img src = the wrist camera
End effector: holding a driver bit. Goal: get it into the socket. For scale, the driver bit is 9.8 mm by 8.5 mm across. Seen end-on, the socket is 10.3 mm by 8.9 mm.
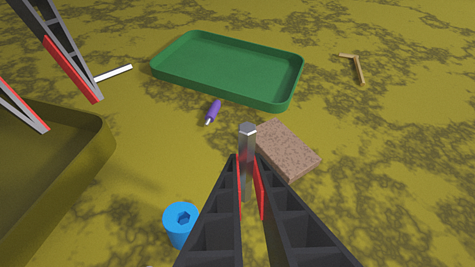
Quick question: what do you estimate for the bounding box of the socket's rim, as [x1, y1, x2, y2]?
[176, 211, 190, 225]
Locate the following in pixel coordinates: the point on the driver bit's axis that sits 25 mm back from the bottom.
(245, 176)
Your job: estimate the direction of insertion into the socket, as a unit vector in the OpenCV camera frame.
[-0.06, 0.67, 0.74]
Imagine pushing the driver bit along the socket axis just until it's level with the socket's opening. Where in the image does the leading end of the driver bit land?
(242, 204)
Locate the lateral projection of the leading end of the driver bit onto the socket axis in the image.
(181, 210)
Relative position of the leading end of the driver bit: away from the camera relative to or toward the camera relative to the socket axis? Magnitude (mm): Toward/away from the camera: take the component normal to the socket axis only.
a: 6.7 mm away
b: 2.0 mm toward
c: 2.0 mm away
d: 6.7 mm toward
a
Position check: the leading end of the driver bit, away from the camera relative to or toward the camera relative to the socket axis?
Away
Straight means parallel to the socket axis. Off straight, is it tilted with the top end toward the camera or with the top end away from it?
Top away
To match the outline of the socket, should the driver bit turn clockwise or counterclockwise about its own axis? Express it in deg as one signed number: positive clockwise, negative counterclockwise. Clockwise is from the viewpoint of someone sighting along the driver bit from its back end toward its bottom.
8
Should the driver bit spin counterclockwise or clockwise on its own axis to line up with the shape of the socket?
Clockwise
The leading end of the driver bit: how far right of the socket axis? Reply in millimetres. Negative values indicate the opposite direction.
42.1
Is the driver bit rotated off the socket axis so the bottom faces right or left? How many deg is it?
Right, 3°
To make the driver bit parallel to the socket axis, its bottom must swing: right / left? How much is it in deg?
Left, 3°
